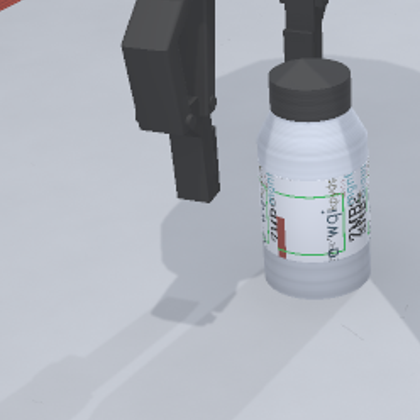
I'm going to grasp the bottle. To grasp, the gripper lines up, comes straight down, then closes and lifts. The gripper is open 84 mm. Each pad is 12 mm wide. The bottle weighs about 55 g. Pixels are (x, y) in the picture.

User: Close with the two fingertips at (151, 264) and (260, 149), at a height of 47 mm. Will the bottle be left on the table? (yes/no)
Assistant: yes
